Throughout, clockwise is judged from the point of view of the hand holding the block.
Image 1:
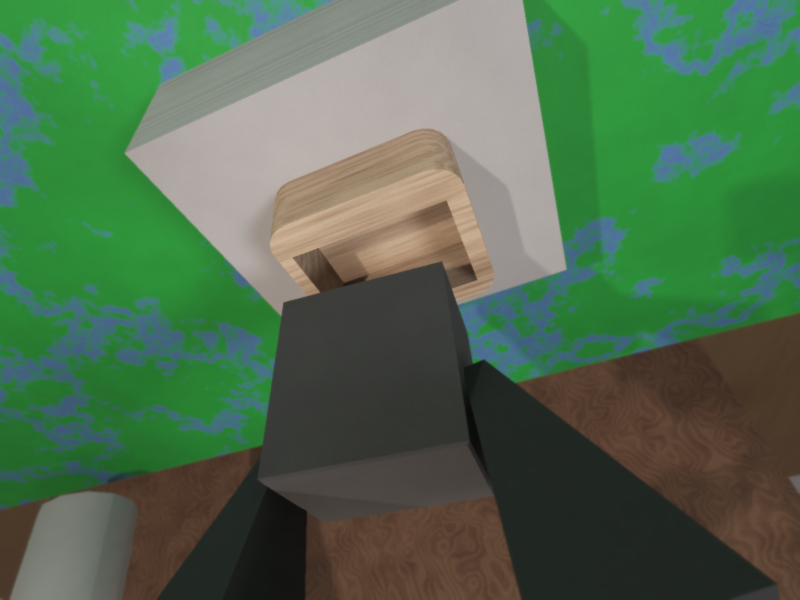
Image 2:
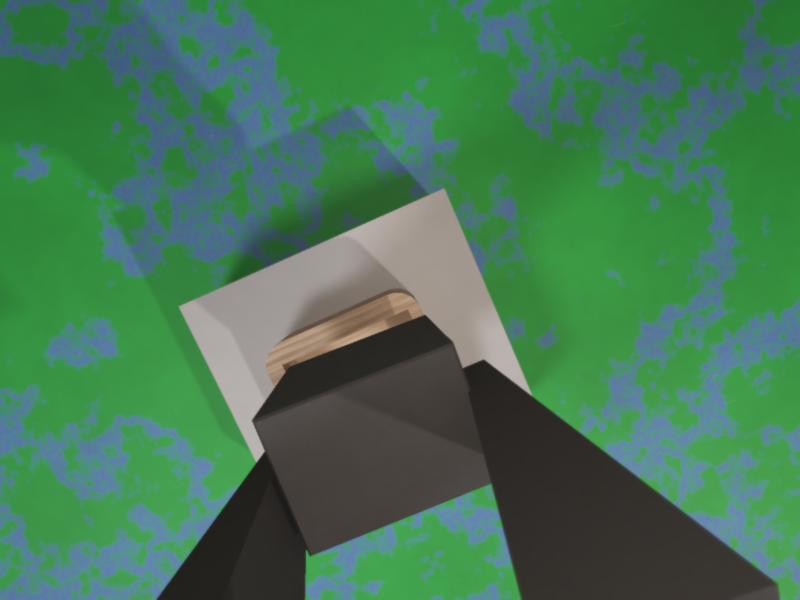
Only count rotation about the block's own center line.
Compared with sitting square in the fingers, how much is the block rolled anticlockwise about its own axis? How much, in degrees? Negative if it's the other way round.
-4
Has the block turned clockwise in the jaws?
yes
